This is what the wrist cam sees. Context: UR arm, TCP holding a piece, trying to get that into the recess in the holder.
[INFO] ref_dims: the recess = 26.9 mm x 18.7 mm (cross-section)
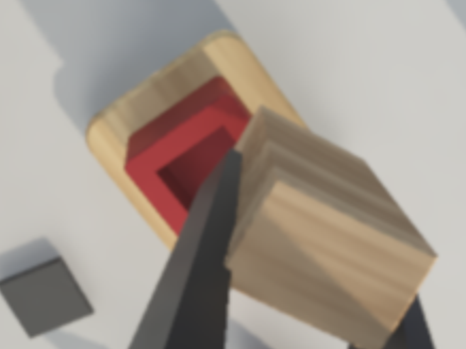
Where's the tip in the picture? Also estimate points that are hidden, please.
(292,165)

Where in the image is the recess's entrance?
(224,194)

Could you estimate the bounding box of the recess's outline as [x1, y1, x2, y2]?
[154, 124, 293, 260]

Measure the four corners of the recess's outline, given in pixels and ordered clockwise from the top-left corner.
(154,171), (223,124), (293,215), (227,260)

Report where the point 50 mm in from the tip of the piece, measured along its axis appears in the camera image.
(316,236)

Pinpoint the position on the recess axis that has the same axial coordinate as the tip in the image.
(228,209)

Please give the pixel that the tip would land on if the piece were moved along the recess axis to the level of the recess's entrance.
(285,152)

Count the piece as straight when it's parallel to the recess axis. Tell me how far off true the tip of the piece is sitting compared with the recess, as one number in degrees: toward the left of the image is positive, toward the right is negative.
-3°

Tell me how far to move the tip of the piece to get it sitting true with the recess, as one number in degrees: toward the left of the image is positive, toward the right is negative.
3°

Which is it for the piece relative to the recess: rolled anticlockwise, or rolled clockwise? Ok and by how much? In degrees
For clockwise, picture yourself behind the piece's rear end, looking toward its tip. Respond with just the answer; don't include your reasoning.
anticlockwise, 25°

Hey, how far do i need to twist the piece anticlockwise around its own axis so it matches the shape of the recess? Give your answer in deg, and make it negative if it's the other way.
-25

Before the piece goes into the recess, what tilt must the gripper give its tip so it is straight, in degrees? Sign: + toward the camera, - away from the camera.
+6°

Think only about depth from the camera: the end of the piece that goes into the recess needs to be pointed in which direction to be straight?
Toward the camera

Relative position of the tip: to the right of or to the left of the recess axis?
right

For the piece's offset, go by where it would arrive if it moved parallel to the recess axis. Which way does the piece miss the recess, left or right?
right

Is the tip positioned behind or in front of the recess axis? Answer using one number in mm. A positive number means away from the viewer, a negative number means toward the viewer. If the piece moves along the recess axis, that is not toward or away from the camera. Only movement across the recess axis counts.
-4.3
